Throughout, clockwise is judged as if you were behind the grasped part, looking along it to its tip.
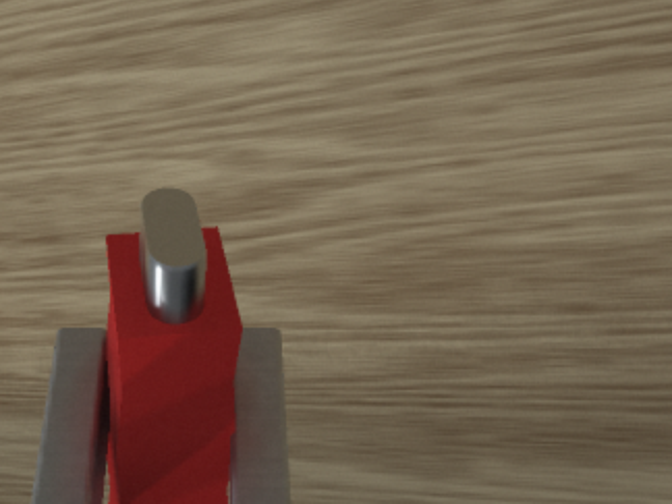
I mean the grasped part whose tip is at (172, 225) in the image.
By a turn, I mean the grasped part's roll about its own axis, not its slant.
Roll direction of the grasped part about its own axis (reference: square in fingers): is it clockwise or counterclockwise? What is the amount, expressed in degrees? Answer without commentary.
9.4° clockwise

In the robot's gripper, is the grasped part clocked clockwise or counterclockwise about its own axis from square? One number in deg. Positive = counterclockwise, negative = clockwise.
-9.4
